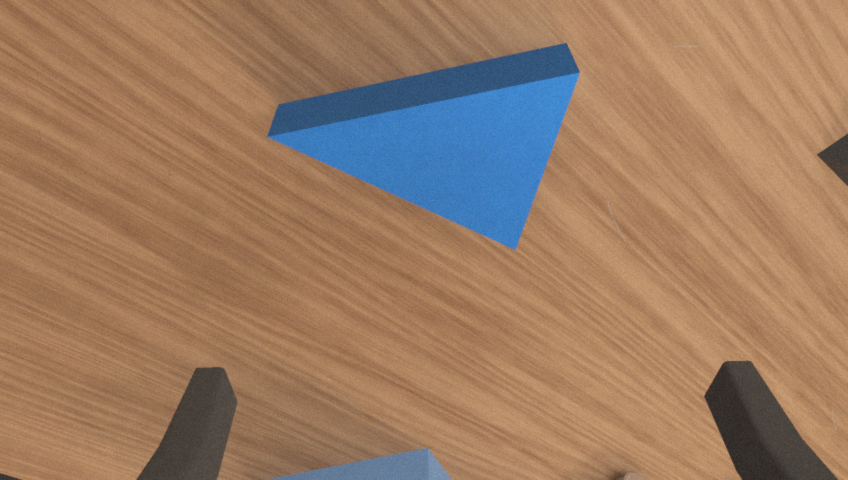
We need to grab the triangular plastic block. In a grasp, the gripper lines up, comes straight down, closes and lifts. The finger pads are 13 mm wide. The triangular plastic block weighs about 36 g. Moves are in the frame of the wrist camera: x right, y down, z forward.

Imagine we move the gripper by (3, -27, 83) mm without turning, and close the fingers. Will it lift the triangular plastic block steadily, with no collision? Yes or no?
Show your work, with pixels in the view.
Open fingertips: (319, 245) and (600, 242)
Their height above the table: 5 mm
Way in: clear.
Between the pads: nothing. They close 2 mm to the side of it.
Answer: No

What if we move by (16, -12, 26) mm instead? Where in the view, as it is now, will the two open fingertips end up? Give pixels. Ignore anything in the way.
(332, 308) and (725, 304)

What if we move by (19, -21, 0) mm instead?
(325, 280) and (806, 275)

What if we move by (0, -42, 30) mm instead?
(271, 187) and (652, 183)

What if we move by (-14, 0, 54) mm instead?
(246, 339) and (574, 335)

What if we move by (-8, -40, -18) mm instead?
(147, 175) and (716, 169)

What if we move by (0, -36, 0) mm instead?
(231, 204) and (712, 198)
